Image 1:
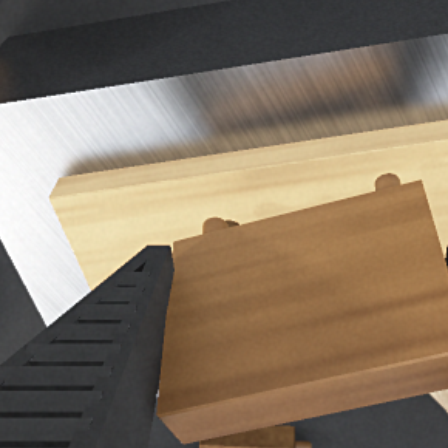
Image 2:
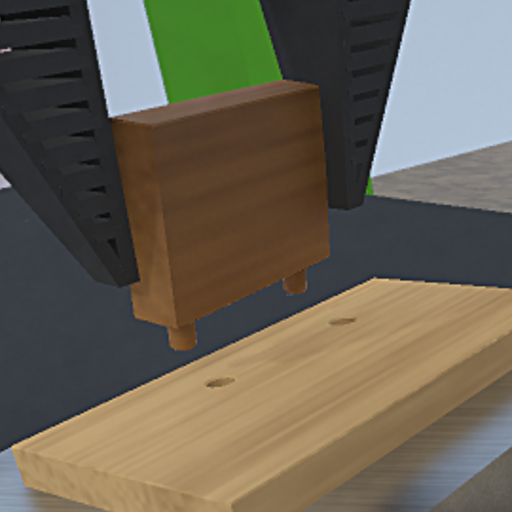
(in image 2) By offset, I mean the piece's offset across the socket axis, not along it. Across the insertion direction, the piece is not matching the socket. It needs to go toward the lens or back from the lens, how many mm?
Toward the lens, 7 mm.

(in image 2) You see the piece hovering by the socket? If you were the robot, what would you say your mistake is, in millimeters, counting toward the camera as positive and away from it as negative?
-7 mm

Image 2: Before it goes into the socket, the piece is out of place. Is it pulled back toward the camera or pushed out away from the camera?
Pushed out

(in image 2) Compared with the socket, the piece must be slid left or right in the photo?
Right

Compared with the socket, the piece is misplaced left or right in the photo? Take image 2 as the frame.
Left

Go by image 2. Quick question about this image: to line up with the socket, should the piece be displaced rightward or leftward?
It should be displaced rightward.

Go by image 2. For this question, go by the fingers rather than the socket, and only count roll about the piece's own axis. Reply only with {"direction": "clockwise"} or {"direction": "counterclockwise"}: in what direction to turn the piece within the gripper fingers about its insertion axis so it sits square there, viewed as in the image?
{"direction": "clockwise"}

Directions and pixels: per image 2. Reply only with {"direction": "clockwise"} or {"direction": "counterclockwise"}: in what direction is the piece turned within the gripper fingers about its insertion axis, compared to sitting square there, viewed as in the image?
{"direction": "counterclockwise"}

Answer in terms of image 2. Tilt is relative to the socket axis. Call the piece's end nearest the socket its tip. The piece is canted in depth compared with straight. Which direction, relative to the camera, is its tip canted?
Away from the camera

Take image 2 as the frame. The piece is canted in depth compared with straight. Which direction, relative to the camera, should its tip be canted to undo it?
Toward the camera

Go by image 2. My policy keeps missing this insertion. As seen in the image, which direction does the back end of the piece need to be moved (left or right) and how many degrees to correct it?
Left, 7 degrees

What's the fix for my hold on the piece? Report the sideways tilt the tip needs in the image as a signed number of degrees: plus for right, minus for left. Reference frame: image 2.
7°

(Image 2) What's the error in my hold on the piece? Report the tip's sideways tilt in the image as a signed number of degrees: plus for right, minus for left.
-7°

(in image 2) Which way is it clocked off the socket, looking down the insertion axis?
Counterclockwise

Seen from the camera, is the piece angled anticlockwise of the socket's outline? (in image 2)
Yes

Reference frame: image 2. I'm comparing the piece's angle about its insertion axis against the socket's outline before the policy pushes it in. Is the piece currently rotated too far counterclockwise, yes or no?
Yes.
